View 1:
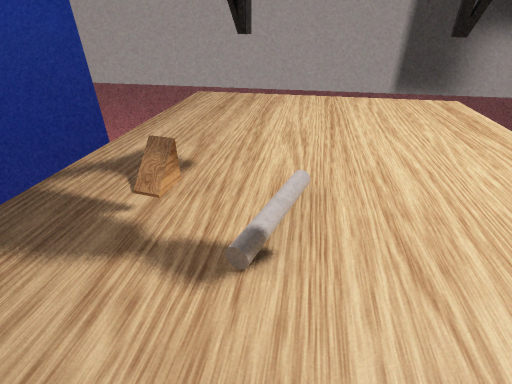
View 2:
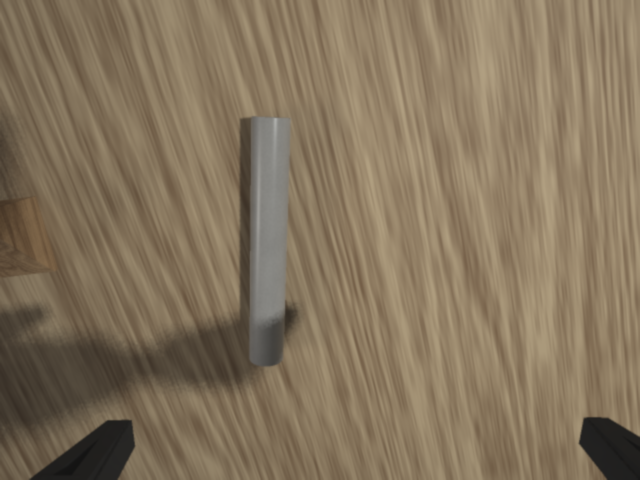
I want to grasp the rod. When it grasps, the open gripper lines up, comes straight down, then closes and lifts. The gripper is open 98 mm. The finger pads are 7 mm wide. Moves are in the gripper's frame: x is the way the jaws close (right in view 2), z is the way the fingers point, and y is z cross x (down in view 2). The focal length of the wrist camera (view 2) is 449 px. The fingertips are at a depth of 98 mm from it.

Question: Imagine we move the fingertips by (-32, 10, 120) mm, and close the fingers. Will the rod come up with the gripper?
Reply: Yes

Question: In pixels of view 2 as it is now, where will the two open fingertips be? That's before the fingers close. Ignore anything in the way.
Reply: (164, 278) and (369, 278)
